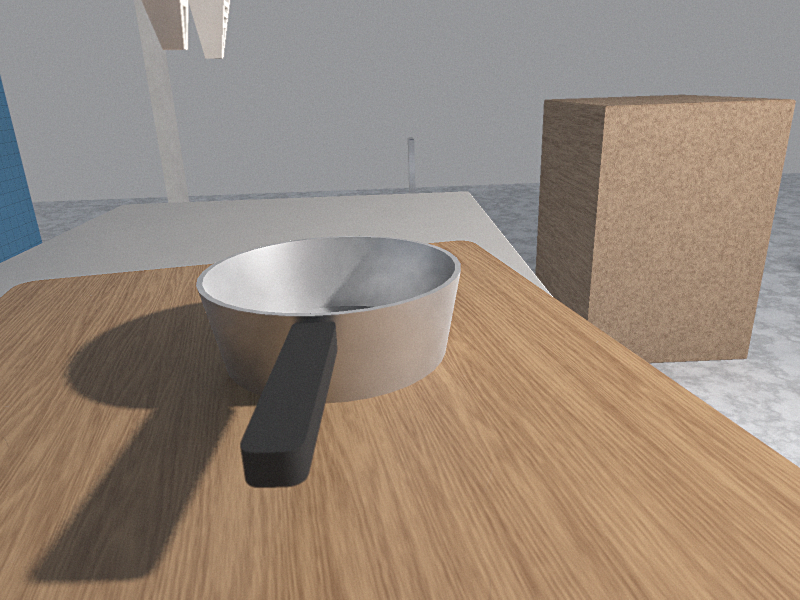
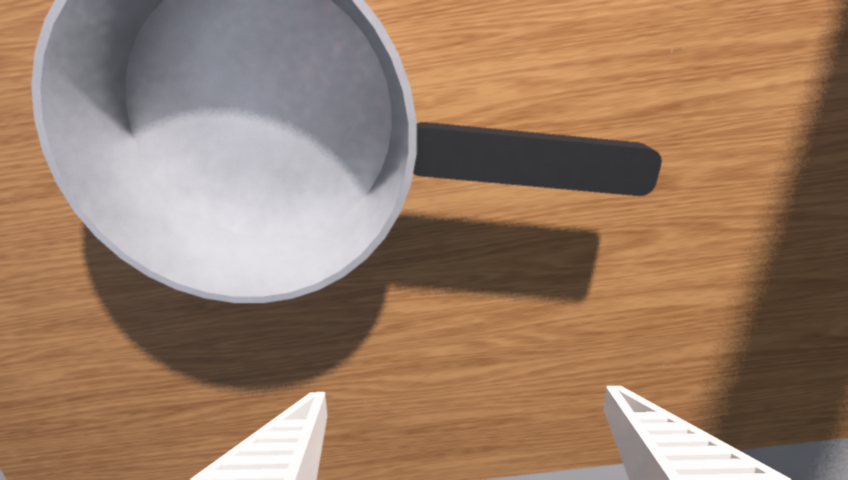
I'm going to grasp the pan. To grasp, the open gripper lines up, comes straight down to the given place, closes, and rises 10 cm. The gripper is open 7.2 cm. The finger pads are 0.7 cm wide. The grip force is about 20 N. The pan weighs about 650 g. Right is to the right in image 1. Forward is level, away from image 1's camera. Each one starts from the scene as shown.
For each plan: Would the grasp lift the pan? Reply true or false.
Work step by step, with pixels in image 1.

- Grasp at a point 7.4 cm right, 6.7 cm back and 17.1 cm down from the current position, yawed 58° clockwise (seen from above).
Open fingertips: (317, 552) and (462, 471)
Their height above the table: 0.5 cm
Way in: a finger hits the pan at (291, 443).
Answer: false

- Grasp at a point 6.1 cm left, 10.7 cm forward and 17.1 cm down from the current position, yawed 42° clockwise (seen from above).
Open fingertips: (149, 359) and (239, 321)
Their height above the table: 0.5 cm
Way in: a finger hits the pan at (237, 253).
Answer: false
